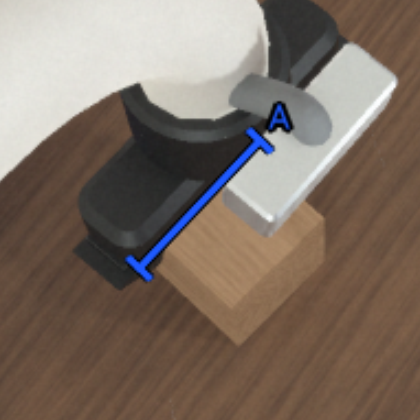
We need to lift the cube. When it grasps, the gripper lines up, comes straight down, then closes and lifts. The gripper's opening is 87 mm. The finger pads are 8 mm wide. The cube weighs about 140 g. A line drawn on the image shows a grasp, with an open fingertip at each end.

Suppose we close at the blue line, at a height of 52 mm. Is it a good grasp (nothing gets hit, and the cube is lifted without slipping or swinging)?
Yes.
